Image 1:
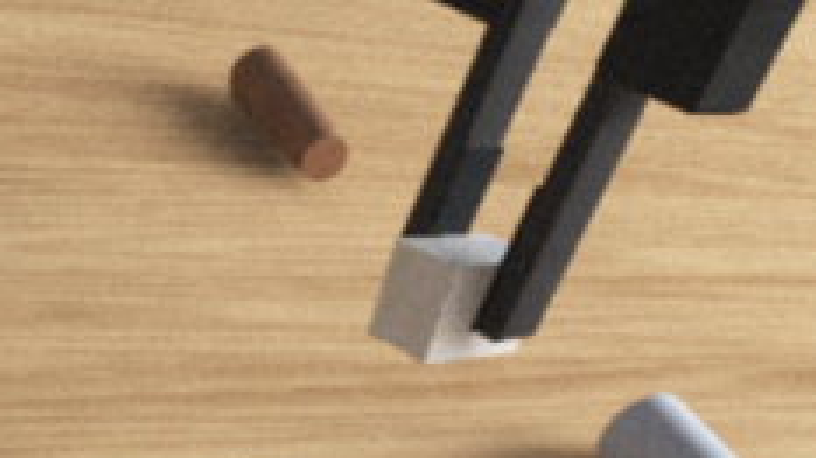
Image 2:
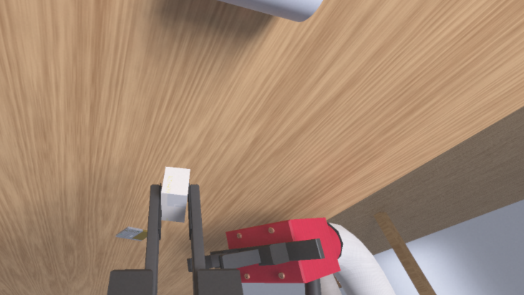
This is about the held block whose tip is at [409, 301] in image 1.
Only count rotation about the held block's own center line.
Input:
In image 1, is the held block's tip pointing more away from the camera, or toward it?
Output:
Toward
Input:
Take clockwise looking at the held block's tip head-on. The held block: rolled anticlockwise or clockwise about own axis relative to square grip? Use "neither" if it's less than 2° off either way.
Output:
Anticlockwise
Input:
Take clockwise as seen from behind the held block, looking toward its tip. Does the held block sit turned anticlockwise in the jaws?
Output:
No
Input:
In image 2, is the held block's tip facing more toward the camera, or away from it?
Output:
Away
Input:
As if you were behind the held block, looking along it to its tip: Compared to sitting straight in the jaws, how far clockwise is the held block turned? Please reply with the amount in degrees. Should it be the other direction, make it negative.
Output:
6
